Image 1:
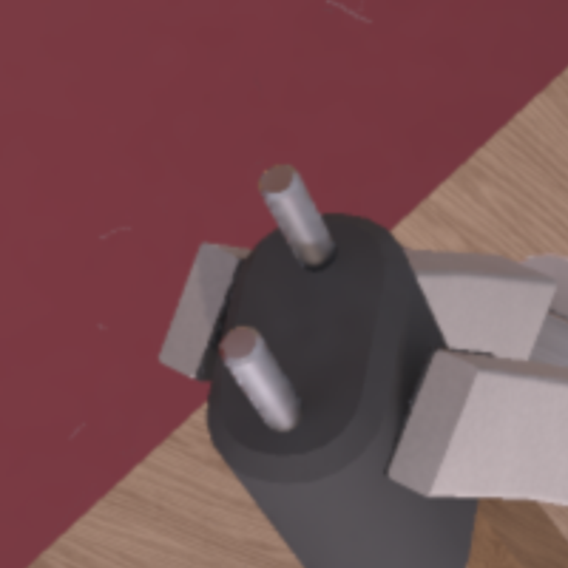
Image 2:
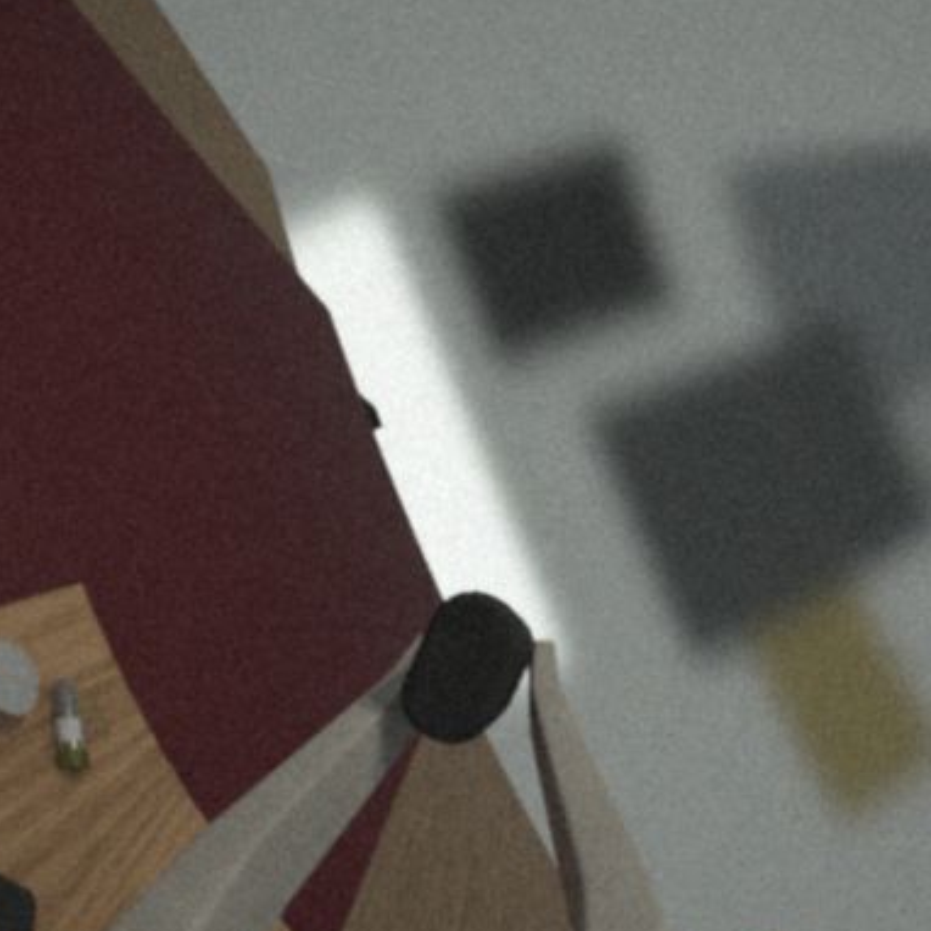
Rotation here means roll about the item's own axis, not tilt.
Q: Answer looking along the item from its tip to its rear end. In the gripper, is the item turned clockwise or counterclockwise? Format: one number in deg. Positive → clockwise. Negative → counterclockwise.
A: -22
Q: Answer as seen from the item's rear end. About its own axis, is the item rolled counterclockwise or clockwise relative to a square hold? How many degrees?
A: Clockwise, 22°
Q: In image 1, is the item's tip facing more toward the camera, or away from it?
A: Toward
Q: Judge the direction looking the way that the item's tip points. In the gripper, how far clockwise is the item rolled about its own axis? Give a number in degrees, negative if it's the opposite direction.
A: +22
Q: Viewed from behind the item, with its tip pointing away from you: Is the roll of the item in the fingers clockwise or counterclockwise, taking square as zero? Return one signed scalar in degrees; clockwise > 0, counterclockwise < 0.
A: +22
